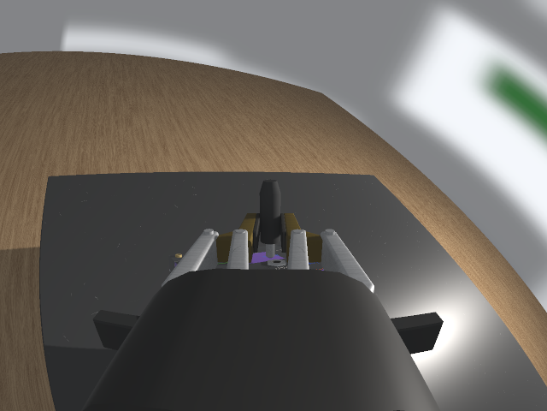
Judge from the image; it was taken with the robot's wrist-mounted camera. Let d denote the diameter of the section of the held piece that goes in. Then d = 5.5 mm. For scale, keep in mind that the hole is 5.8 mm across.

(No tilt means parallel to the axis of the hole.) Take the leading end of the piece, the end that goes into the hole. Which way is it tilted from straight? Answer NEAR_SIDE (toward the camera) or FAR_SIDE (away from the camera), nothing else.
FAR_SIDE
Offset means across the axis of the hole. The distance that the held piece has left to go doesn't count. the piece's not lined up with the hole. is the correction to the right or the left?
to the right
